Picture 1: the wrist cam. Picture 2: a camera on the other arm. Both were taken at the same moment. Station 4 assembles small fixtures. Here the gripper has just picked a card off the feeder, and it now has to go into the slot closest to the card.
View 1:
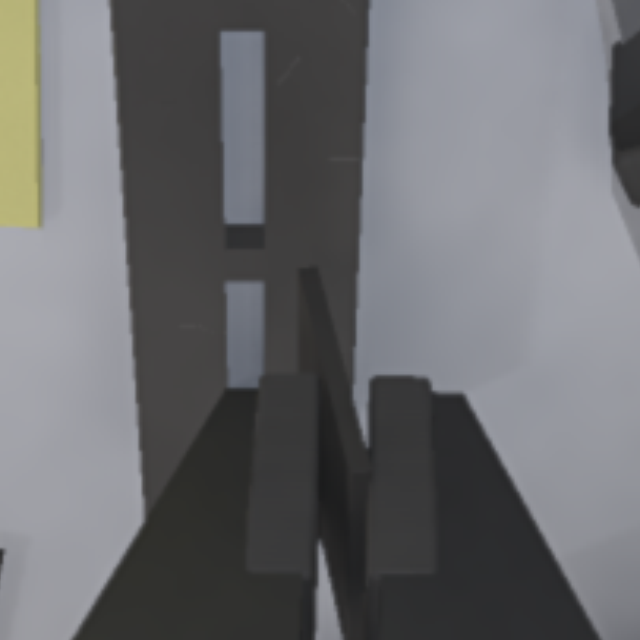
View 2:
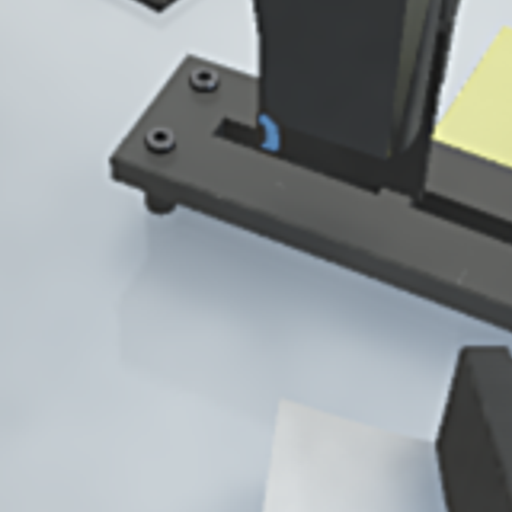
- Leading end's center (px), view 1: (307, 355)
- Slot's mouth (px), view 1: (246, 373)
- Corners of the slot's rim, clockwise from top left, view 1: (225, 282), (265, 281), (265, 457), (229, 458)
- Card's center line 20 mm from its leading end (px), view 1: (337, 478)
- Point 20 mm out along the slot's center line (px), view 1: (252, 492)
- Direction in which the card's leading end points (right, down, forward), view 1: [-0.20, -0.60, 0.78]
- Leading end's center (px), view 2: (339, 167)
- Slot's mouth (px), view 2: (299, 155)
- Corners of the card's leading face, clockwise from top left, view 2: (262, 134), (424, 191), (419, 202), (256, 145)
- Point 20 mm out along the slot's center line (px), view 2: (309, 50)
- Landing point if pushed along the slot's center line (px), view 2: (335, 204)
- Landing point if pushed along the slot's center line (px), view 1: (303, 315)
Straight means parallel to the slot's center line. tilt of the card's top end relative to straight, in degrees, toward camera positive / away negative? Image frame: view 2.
+5°
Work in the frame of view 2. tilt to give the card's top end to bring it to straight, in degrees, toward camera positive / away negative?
-5°
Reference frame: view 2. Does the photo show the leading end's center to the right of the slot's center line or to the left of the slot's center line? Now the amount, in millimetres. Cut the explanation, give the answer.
5.8 mm right
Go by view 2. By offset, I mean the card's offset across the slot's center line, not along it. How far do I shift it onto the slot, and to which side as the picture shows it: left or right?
5.8 mm to the left
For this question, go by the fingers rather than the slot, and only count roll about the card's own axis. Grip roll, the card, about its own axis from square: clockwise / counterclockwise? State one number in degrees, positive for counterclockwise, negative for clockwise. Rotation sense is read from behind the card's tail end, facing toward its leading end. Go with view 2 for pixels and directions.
0
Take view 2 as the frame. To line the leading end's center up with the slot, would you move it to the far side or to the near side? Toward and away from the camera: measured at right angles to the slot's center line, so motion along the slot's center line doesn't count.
Far side
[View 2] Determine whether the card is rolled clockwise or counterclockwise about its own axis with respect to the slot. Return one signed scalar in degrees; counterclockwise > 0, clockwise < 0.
1
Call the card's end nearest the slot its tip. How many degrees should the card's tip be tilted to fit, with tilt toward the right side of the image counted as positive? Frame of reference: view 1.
5°
